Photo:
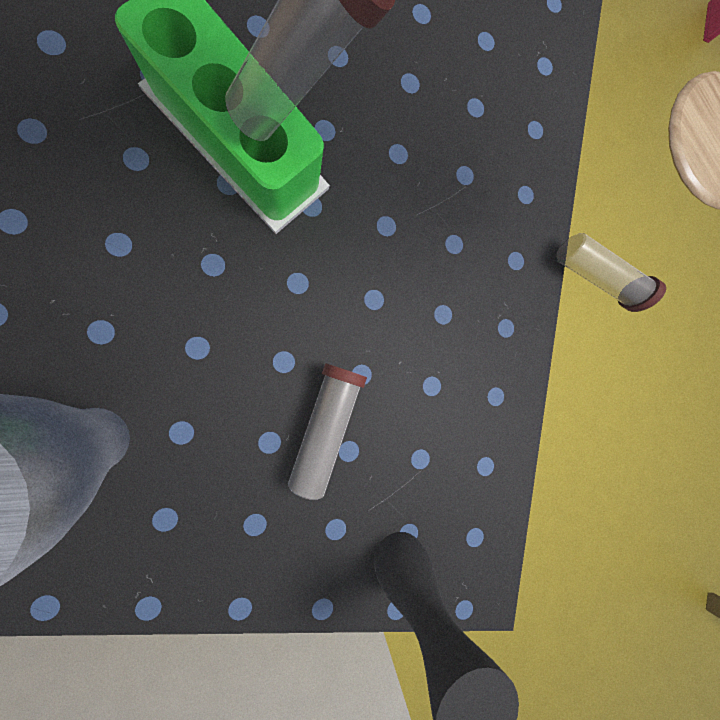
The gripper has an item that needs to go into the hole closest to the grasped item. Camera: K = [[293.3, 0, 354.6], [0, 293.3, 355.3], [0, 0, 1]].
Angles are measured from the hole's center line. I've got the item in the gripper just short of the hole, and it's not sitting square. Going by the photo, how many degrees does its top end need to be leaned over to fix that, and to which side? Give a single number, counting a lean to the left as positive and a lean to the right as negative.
32.5°
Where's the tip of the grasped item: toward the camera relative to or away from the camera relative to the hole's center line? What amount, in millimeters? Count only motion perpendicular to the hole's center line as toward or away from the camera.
Away, 6 mm
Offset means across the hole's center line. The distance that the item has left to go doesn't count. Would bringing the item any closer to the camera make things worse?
No
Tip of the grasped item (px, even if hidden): (249, 115)
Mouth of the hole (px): (263, 139)
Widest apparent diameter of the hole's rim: 51 px
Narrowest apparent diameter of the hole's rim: 44 px
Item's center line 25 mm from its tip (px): (275, 78)
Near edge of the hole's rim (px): (268, 162)
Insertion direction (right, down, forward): [-0.19, 0.01, 0.98]
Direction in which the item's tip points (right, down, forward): [-0.69, 0.03, 0.72]
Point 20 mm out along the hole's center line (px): (259, 106)
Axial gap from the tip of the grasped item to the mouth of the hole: 8 mm
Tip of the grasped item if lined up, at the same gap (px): (262, 126)
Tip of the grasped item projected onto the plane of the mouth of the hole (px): (252, 128)
